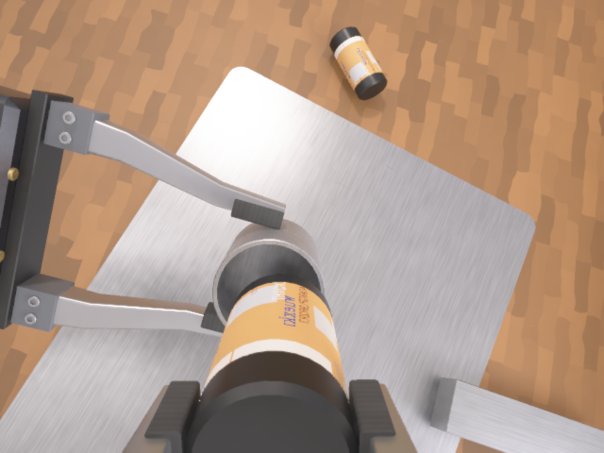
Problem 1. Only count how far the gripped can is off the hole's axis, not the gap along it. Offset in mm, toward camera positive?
-8.0 mm

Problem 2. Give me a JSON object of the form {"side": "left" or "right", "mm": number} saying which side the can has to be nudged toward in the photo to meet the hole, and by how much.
{"side": "left", "mm": 5.8}

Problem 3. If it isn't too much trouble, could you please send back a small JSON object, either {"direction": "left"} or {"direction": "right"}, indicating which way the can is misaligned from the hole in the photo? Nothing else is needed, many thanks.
{"direction": "right"}
